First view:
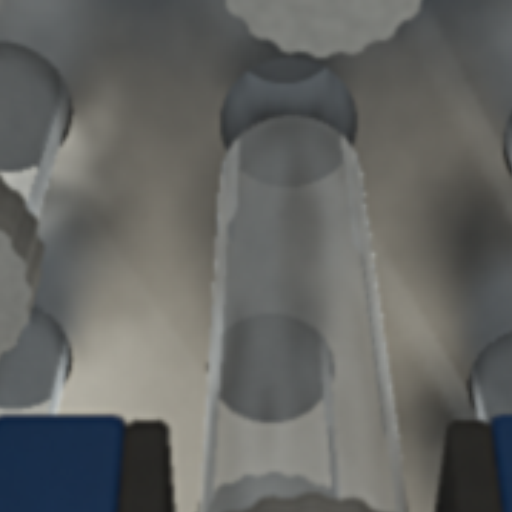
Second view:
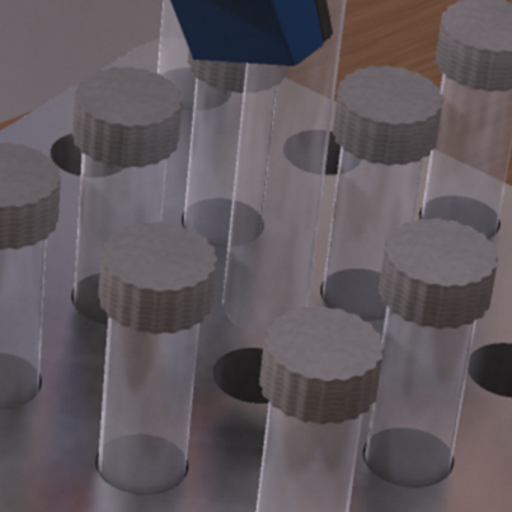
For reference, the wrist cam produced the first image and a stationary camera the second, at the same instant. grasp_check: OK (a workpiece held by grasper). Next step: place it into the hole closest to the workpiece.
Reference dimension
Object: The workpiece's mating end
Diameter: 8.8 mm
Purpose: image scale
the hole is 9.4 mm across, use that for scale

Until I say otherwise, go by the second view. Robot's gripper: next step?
It's lined up and straight, so guide it straight in.
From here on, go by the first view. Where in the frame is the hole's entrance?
(288, 124)
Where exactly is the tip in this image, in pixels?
(290, 175)
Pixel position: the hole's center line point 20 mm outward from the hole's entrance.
(294, 257)
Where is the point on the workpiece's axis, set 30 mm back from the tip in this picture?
(301, 442)
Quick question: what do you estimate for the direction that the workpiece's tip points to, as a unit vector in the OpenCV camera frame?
[0.00, -0.46, 0.89]
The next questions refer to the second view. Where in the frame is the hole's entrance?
(257, 375)
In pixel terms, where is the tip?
(264, 311)
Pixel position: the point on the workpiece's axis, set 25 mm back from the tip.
(287, 108)
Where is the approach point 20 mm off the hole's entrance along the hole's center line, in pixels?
(274, 221)
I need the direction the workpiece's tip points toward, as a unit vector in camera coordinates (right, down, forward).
[-0.08, 0.78, 0.62]
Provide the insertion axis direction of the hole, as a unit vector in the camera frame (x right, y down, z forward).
[-0.08, 0.78, 0.62]
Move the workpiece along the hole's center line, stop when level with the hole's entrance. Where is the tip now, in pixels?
(256, 375)
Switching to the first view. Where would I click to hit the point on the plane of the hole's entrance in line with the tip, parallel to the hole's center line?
(288, 124)
